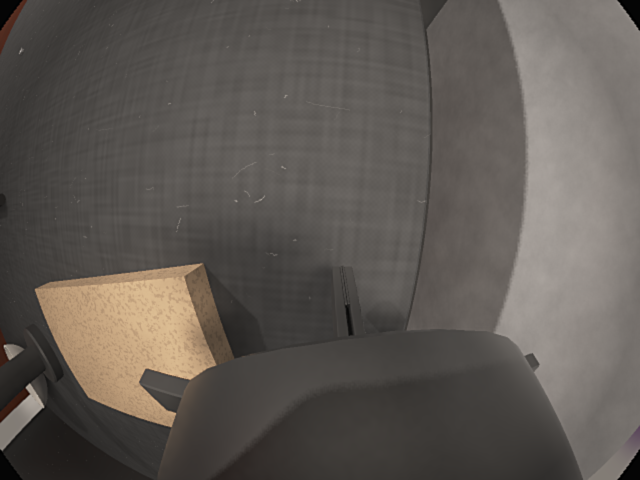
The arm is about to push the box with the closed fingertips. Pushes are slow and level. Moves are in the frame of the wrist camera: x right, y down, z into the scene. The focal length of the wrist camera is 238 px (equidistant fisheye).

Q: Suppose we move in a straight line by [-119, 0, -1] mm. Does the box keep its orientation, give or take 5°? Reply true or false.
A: false

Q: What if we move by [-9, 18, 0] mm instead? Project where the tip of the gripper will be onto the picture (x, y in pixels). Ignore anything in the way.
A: [320, 317]
